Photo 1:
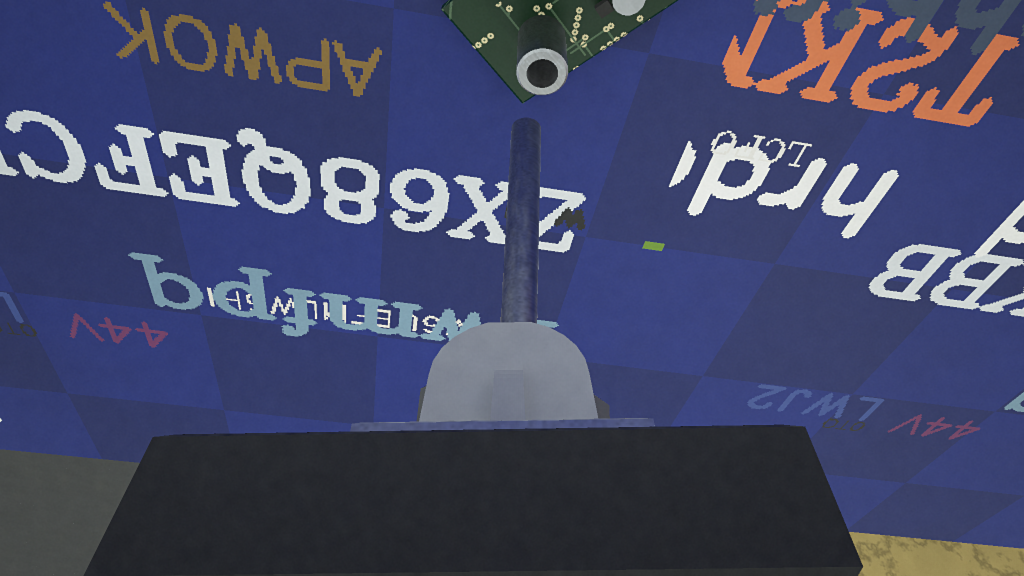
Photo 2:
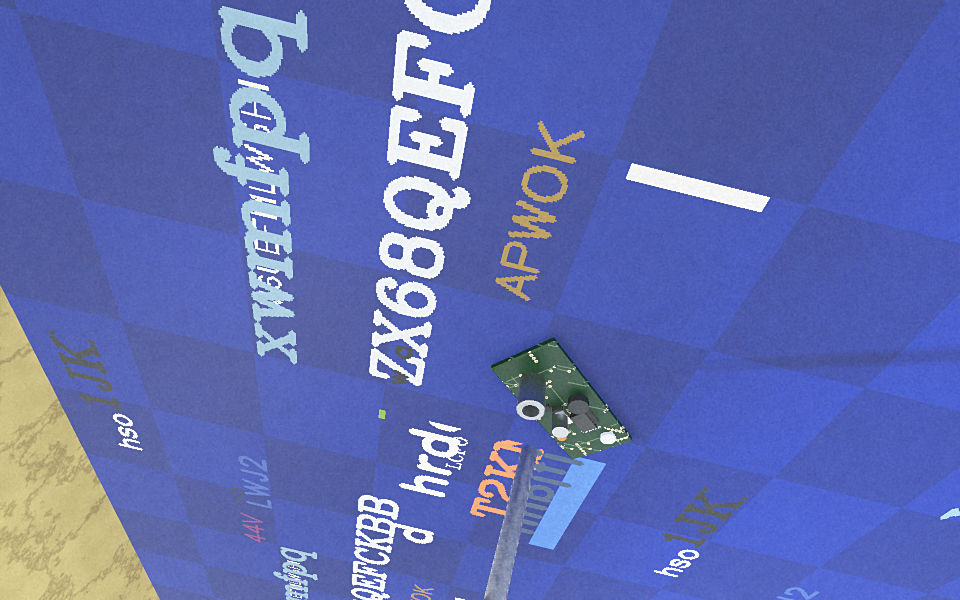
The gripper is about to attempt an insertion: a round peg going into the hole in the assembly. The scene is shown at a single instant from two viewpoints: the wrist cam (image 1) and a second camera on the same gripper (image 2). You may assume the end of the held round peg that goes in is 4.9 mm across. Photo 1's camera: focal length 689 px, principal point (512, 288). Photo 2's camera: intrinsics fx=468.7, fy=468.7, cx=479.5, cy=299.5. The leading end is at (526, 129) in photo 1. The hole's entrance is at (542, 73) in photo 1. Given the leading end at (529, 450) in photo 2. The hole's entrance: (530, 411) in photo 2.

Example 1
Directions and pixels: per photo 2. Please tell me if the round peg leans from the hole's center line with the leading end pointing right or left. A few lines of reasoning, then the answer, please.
Leading end at (529, 450)
30 mm back along its center line: (506, 548)
If it were straight, that would be at (523, 553)
The difference has a component of 17.2 px left
At about 4.11 px/mm, that's 17.2 / 4.11 = 4.2 mm
Its tail end leans asin(4.2 / 30) = 8° that way, so its leading end points right
Answer: Right
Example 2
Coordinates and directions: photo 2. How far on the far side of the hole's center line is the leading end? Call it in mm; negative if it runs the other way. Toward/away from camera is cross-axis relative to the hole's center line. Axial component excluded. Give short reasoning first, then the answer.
Photo 2: leading end at (529, 450), hole at (530, 411)
Photo 1: leading end at (526, 129), hole at (542, 73)
Let g be the gap along the axis, d the offset away from photo 2's camera, and s the offset to the right in photo 2
s ≈ 0.3 mm
In photo 2 it looks 11.5 mm out along the axis: 0.75 g + 0.66 d = 11.5
In photo 1 it looks -2.9 mm across the axis (right is positive): 1.0 d = -2.9
Solving: g = 17.9 mm, d = -2.9 mm
Answer: -2.9
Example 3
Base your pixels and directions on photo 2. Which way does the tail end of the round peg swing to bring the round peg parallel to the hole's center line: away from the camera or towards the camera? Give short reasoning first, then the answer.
Leading end at (529, 450)
30 mm back along its center line: (506, 548)
If it were straight, that would be at (523, 553)
The difference has a component of 1.7 px towards the camera
At about 2.07 px/mm, that's 1.7 / 2.07 = 0.8 mm
Its tail end leans asin(0.8 / 30) = 2° that way, so its leading end points away from the camera
Answer: Away
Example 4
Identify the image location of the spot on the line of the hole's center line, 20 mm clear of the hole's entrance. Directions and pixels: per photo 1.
(543, 137)
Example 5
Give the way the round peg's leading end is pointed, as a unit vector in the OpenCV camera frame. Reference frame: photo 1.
[0.04, -0.82, 0.57]
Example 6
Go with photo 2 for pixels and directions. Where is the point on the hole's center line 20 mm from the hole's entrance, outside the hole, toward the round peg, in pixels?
(527, 462)
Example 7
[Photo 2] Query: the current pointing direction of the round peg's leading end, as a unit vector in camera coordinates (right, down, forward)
[0.27, -0.54, 0.80]
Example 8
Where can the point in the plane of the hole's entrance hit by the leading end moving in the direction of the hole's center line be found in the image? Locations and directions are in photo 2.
(531, 405)
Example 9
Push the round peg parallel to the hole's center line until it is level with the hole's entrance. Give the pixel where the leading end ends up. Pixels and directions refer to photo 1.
(526, 73)
